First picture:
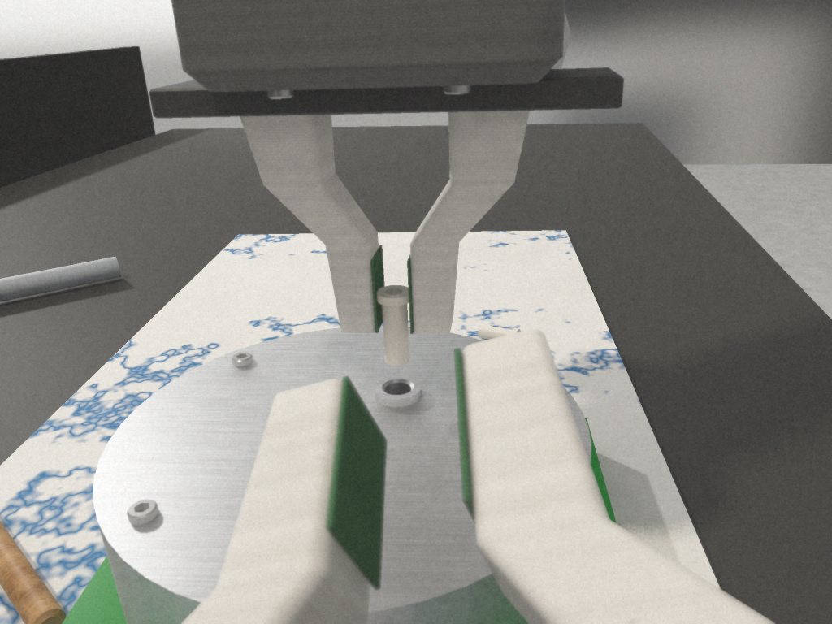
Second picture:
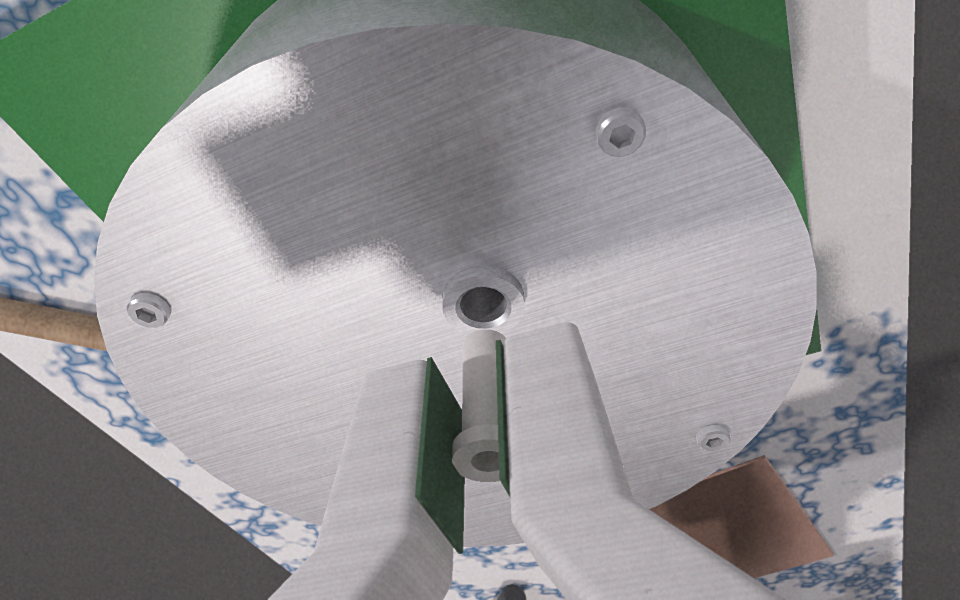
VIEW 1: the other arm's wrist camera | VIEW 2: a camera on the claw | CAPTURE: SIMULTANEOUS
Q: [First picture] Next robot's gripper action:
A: It's lined up and straight, so guide it straight in.
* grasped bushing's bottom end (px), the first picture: [397, 359]
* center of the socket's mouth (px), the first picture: [397, 386]
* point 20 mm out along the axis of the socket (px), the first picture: [393, 314]
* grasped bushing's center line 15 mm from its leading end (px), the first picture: [394, 304]
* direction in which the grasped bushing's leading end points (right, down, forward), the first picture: [0.03, 0.91, 0.41]
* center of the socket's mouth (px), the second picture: [483, 308]
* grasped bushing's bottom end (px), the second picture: [485, 345]
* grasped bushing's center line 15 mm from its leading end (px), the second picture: [488, 437]
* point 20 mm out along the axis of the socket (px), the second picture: [484, 418]
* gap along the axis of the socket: 7.7 mm
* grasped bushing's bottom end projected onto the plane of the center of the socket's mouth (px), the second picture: [484, 307]
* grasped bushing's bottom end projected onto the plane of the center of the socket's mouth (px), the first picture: [398, 386]
